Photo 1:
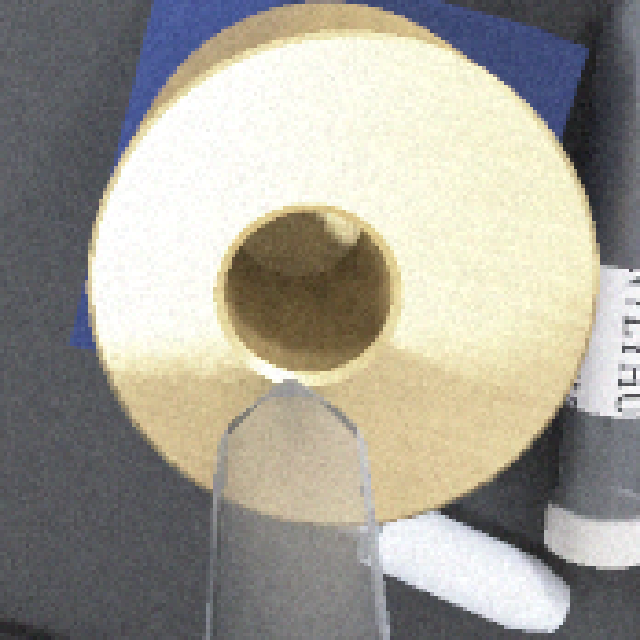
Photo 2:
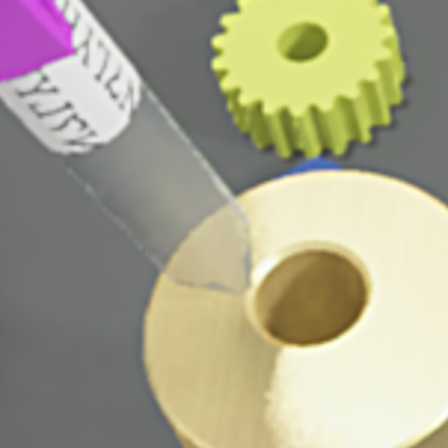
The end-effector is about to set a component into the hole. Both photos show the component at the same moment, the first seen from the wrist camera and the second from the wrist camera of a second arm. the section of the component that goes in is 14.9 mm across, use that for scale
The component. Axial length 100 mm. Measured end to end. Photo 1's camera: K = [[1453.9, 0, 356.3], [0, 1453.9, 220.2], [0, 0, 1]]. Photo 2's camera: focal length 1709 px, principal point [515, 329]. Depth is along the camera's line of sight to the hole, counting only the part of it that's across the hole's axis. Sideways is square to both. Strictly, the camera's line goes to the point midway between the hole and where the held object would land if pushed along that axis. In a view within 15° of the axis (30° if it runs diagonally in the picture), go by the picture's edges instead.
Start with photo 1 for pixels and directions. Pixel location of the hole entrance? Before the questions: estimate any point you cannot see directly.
[309, 296]

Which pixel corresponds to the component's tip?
[289, 393]

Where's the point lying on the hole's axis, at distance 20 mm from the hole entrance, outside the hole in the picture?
[315, 351]

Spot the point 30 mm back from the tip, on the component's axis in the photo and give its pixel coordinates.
[295, 567]

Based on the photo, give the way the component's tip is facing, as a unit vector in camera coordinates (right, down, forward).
[-0.06, -0.39, 0.92]

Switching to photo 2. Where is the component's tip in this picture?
[241, 285]

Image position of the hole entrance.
[309, 293]

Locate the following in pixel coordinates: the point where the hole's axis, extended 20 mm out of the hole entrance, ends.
[283, 221]

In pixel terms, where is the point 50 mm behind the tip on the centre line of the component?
[84, 101]

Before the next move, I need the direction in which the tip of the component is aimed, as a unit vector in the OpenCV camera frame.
[0.27, 0.45, 0.85]

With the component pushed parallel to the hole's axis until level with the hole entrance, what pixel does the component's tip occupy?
[246, 297]

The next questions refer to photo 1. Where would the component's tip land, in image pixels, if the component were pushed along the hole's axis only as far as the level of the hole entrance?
[289, 382]

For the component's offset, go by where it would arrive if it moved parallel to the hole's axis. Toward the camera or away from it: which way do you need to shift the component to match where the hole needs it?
Toward

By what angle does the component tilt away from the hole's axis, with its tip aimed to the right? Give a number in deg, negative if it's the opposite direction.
1

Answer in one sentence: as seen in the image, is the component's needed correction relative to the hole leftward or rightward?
Its needed correction is rightward.

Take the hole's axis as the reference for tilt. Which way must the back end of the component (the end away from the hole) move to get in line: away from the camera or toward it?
Toward it

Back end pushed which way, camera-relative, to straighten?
Toward the camera.

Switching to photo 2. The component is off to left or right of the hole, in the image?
Left
